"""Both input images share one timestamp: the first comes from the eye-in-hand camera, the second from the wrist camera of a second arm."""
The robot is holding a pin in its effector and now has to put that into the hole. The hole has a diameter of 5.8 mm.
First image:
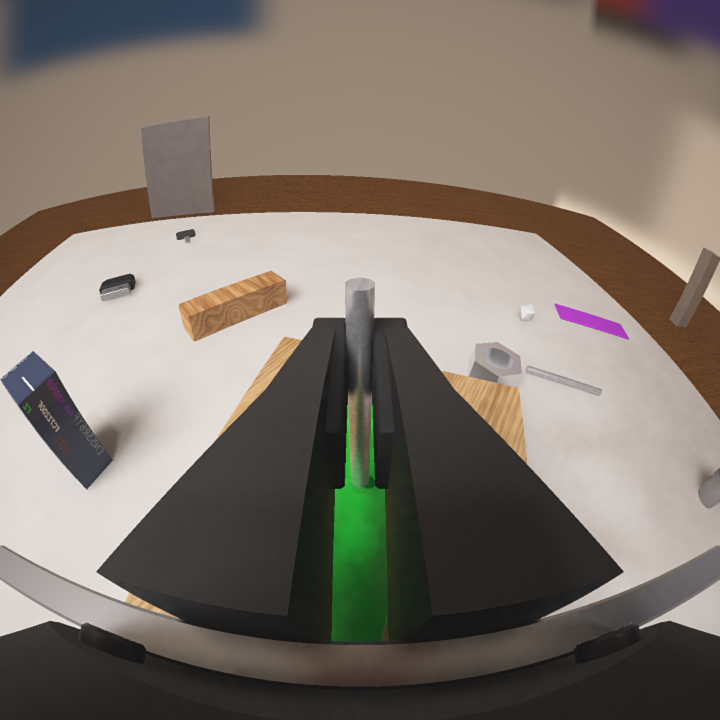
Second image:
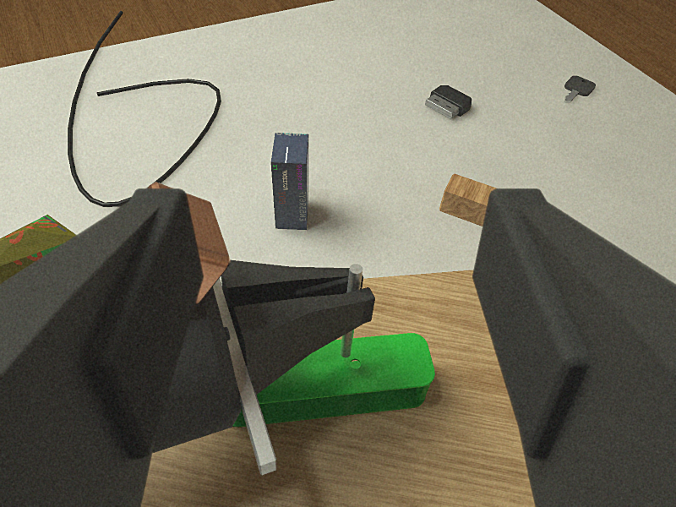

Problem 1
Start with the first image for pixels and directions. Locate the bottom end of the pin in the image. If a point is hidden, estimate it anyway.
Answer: [360, 480]
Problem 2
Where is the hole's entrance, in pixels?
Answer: [368, 481]
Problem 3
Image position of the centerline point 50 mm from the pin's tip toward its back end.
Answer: [360, 345]
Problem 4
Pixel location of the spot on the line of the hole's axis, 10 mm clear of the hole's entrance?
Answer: [371, 465]
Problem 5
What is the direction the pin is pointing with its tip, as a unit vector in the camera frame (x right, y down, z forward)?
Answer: [0.00, 0.79, 0.62]
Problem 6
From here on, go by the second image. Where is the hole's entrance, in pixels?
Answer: [355, 363]
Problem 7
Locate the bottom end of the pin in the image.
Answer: [345, 353]
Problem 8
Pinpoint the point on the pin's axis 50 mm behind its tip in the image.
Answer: [353, 289]
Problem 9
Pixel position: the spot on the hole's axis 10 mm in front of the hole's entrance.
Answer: [356, 354]
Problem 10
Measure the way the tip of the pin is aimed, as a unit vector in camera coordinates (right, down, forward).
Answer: [-0.06, 0.69, 0.72]
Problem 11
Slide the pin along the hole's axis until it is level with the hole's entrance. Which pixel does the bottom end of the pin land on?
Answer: [344, 361]
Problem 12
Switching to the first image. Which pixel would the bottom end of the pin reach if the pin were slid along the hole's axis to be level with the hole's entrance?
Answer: [357, 493]
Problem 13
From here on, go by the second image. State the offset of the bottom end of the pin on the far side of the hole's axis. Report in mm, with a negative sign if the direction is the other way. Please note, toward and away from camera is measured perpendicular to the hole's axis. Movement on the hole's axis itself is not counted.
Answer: 0.6
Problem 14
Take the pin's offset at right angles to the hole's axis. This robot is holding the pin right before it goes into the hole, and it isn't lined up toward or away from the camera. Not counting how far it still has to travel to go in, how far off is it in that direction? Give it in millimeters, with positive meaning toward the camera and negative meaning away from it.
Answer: -0.6 mm
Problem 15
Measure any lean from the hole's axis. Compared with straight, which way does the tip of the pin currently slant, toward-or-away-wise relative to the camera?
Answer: Toward the camera
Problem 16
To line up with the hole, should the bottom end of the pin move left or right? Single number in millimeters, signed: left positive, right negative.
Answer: -5.7
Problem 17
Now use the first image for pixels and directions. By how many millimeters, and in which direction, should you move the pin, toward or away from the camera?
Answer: 5.2 mm away from the camera
